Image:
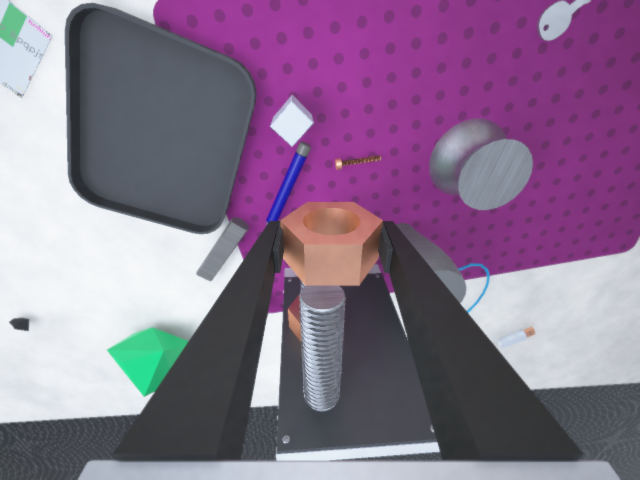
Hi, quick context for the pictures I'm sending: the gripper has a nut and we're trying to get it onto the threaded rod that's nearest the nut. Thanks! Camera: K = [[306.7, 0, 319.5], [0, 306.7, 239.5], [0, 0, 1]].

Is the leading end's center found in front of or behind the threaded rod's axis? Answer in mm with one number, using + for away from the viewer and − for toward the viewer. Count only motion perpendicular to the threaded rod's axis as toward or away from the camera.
-0.6
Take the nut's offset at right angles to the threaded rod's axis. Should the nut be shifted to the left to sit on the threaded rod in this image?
Yes
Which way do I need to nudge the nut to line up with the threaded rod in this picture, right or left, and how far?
Left, 3.9 mm
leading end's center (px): [330, 259]
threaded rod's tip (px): [322, 294]
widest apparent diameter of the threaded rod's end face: 43 px
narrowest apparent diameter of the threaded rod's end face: 29 px
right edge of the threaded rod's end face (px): [343, 294]
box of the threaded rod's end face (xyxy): [301, 280, 343, 309]
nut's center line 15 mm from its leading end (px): [331, 231]
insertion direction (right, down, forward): [0.00, 0.85, 0.52]
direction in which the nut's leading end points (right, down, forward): [0.00, 0.85, 0.52]
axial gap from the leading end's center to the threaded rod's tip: 22.1 mm
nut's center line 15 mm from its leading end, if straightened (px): [331, 231]
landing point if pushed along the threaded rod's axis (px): [329, 294]
